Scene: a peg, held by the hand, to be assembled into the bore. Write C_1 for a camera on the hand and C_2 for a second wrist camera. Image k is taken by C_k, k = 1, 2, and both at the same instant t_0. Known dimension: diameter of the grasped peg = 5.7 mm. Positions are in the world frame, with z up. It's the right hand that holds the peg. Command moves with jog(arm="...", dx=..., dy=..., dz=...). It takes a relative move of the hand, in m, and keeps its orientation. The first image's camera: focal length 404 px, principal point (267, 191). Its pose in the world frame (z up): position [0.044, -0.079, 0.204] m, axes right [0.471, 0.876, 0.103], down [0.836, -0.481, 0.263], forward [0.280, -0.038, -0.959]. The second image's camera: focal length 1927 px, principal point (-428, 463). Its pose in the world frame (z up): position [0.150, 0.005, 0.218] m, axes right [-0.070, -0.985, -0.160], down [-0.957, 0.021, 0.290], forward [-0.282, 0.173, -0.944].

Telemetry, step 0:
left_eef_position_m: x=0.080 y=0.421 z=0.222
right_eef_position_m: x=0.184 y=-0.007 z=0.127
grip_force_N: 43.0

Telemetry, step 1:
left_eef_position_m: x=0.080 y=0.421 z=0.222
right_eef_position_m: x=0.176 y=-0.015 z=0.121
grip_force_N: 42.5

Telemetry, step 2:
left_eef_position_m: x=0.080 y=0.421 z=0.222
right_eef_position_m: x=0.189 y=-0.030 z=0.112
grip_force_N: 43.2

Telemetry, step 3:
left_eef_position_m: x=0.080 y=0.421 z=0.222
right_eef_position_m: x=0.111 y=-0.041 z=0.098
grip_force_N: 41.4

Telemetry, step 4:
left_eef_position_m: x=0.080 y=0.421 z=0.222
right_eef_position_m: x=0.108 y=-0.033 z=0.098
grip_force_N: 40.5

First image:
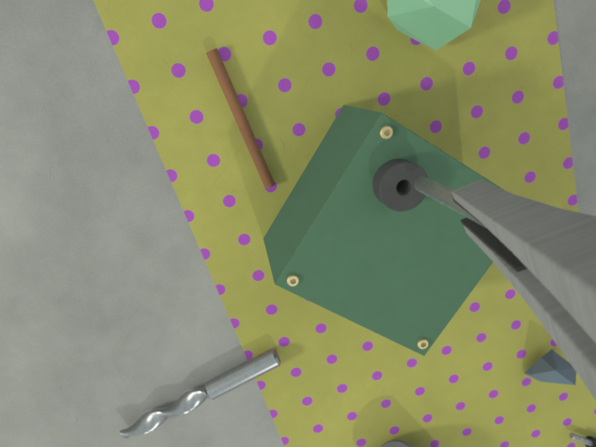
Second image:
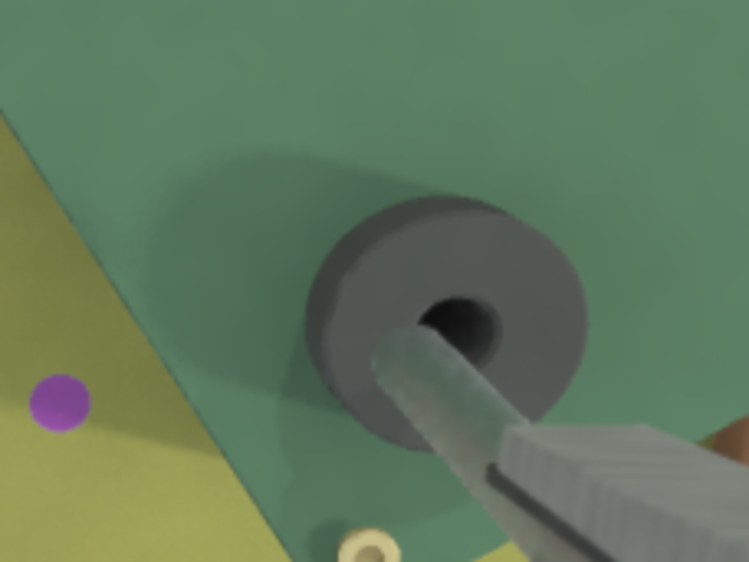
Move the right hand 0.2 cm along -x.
jog(arm="right", dx=-0.002, dy=0.000, dz=0.000)
